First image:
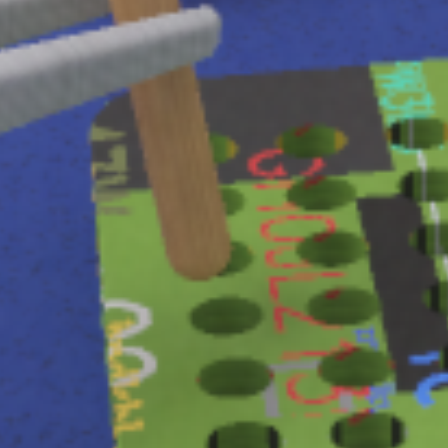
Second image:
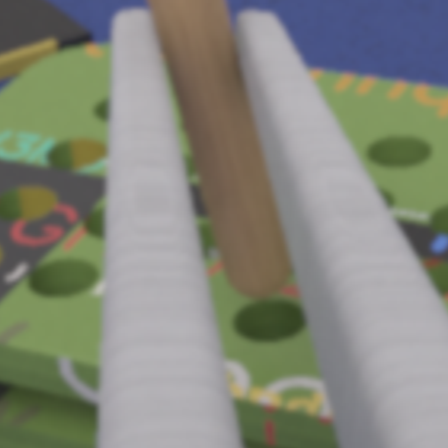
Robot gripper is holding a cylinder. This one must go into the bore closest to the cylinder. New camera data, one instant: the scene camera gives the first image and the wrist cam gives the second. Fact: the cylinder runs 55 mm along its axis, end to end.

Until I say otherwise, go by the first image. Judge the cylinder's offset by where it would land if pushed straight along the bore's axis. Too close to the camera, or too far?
Too close.
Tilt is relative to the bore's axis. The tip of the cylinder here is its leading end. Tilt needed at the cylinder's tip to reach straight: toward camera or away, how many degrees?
Away, 4°
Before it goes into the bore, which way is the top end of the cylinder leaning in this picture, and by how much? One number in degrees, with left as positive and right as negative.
9°
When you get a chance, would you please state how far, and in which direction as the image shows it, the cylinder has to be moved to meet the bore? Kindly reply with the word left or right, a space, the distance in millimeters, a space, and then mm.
right 2.1 mm
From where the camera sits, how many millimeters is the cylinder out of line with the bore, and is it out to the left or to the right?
2.1 mm, to the left
